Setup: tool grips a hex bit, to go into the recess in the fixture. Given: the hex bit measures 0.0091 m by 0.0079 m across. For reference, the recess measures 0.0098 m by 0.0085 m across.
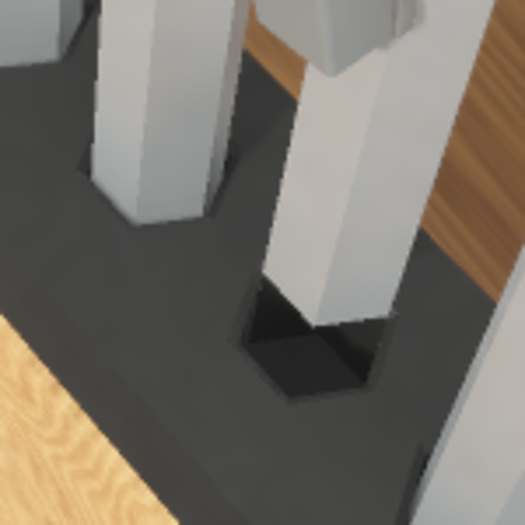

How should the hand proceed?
It's lined up and straight, so slide it straight in.
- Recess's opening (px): (314, 326)
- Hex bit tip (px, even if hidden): (335, 265)
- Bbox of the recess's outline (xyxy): [242, 263, 385, 392]
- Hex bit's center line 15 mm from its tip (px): (370, 139)
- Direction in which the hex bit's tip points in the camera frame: [-0.10, 0.58, 0.81]
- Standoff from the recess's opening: 9.0 mm
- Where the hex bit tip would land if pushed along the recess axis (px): (317, 330)
